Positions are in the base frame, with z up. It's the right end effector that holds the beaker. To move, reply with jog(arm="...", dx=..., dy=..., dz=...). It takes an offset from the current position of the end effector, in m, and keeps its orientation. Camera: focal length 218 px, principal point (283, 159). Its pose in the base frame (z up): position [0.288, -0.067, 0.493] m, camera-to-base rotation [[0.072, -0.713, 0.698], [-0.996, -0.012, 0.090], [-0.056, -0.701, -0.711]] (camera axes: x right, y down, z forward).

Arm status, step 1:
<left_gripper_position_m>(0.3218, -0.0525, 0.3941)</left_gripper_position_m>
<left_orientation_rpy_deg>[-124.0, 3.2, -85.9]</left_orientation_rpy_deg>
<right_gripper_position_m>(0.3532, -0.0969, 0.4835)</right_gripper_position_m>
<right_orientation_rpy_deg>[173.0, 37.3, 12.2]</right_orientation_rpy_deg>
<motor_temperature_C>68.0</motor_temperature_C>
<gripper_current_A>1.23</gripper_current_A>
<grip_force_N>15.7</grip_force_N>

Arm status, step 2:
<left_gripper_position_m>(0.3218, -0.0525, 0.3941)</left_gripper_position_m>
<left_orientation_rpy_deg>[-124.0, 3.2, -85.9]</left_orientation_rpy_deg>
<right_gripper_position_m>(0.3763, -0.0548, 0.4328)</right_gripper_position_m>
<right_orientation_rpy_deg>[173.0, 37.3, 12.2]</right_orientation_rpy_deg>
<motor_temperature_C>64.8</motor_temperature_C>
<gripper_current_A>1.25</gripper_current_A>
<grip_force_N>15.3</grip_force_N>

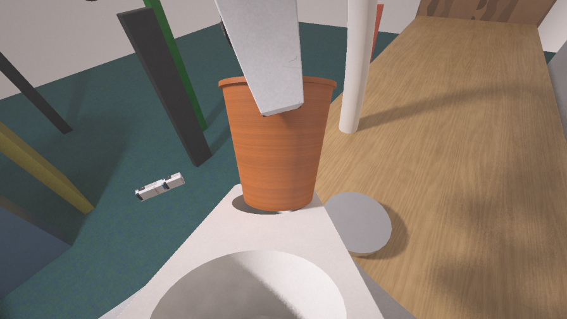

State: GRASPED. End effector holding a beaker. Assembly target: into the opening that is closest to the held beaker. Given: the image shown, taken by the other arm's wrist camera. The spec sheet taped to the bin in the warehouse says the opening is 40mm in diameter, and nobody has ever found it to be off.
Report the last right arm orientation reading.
[173.0, 37.3, 12.2]
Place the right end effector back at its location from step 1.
jog(arm="right", dx=-0.0231, dy=-0.0421, dz=0.0507)
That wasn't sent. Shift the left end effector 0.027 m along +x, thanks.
jog(arm="left", dx=0.0270, dy=0.0000, dz=0.0000)
